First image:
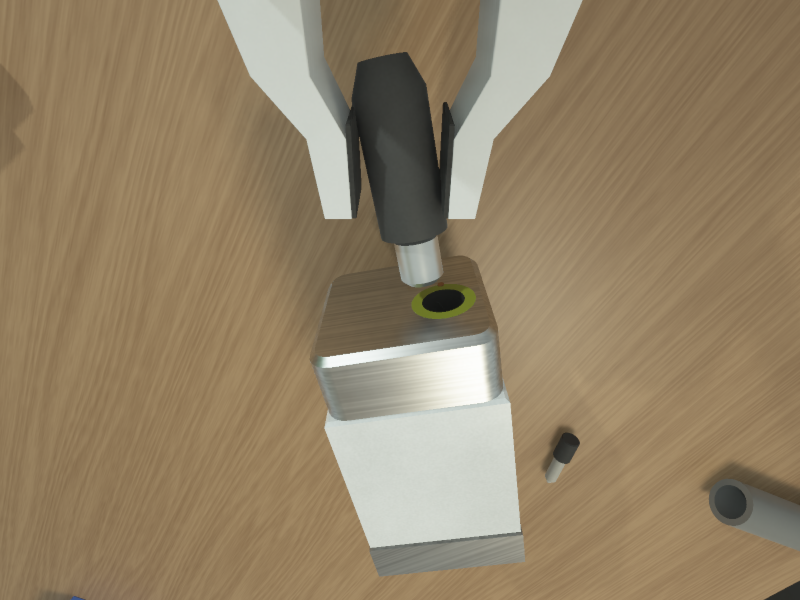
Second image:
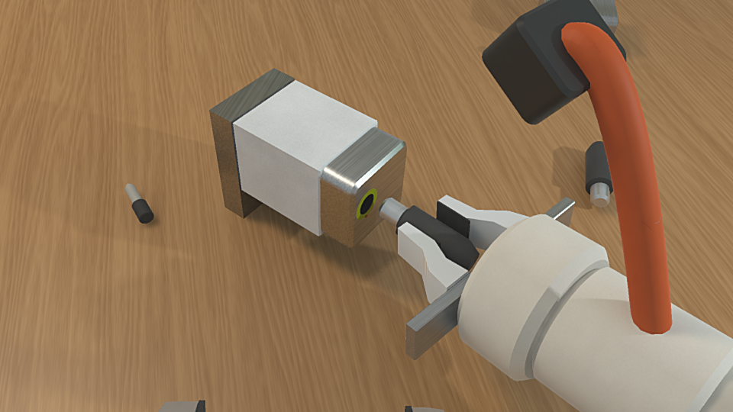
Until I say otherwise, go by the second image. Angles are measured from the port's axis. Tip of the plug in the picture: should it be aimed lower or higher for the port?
lower
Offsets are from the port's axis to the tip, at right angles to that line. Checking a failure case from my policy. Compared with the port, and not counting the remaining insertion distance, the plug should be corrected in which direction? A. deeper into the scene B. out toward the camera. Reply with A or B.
B
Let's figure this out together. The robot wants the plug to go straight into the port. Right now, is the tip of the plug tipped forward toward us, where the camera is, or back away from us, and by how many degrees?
Forward toward us, 5 degrees.
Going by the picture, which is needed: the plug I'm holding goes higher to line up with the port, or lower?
lower
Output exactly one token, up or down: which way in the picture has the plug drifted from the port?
up
